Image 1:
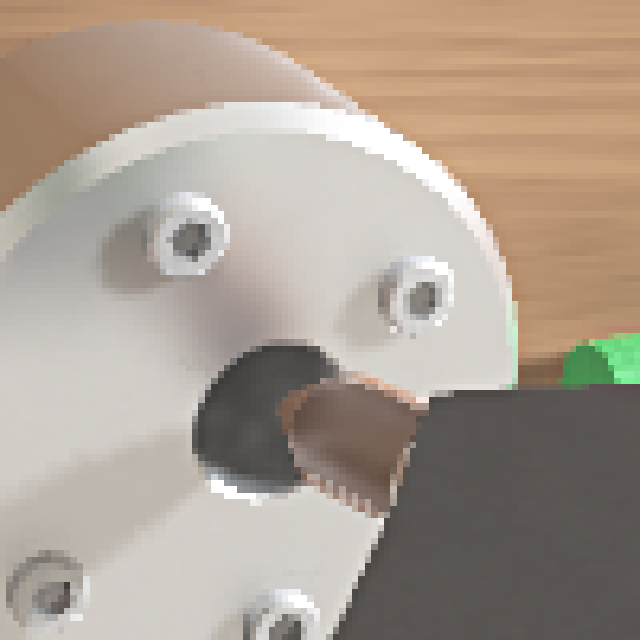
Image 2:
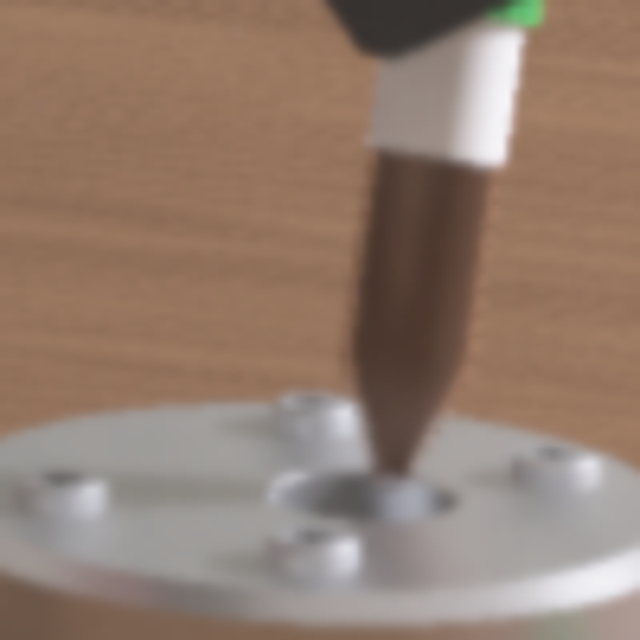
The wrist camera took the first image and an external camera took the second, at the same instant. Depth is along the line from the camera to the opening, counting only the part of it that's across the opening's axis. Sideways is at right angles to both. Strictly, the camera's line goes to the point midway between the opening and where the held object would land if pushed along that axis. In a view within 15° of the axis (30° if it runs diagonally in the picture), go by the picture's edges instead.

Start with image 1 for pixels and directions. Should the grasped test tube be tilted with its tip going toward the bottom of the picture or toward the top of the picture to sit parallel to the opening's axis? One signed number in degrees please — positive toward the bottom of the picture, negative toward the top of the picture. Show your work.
Tip at (293, 408)
10 mm back along its center line: (361, 441)
If it were straight, that would be at (354, 468)
The difference has a component of 24.4 px toward the top of the picture
At about 14.71 px/mm, that's 24.4 / 14.71 = 1.7 mm
Its back end leans asin(1.7 / 10) = 10° that way, so its tip points toward the bottom of the picture
Answer: -10
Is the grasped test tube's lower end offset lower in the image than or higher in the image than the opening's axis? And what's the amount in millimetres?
Higher, 1.7 mm
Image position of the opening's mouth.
(273, 421)
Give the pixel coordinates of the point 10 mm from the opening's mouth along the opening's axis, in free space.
(334, 482)
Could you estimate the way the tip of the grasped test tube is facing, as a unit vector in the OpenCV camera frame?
[-0.55, -0.22, 0.81]
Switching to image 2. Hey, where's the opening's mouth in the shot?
(364, 494)
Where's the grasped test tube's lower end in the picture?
(388, 487)
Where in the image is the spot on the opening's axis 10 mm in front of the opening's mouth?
(370, 342)
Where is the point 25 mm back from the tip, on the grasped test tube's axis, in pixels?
(443, 98)
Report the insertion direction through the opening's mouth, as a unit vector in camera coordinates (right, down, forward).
[-0.05, 0.96, 0.26]
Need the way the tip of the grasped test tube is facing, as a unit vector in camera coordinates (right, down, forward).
[-0.14, 0.99, 0.09]
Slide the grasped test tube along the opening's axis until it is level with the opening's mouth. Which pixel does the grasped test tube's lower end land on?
(387, 493)
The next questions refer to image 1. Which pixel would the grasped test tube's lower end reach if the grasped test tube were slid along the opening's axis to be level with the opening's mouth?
(290, 406)
